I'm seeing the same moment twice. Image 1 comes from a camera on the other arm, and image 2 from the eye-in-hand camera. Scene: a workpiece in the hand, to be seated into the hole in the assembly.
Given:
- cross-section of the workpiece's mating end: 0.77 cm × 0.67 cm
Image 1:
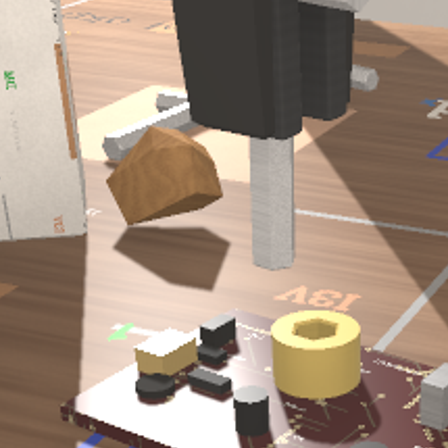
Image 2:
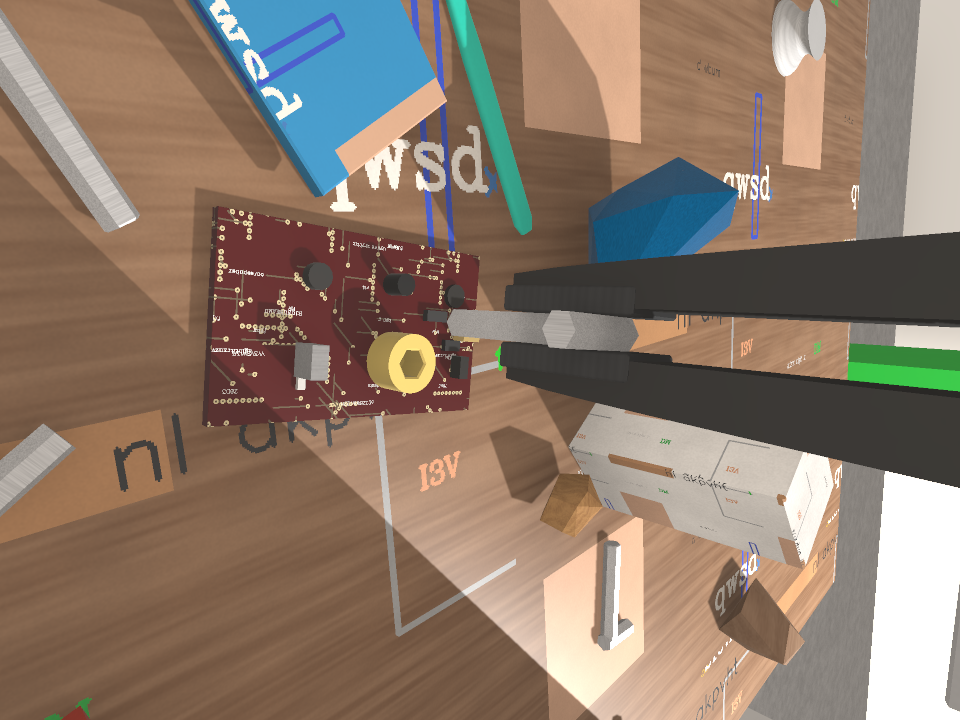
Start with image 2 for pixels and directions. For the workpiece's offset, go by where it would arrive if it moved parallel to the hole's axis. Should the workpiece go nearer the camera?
No

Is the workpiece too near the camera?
Yes

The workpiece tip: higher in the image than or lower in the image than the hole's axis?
higher

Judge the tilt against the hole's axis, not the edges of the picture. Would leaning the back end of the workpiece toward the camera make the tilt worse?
Yes

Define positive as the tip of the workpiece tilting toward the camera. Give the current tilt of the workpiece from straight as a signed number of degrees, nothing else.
-2.1
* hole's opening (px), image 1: [315, 329]
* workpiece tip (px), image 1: [274, 262]
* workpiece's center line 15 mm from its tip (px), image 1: [272, 177]
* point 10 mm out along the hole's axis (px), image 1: [314, 279]
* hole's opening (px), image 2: [412, 363]
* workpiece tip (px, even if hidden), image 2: [457, 322]
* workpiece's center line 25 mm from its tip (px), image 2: [529, 327]
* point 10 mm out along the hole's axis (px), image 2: [436, 367]
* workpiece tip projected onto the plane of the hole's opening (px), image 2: [414, 319]
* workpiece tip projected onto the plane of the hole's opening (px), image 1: [278, 354]
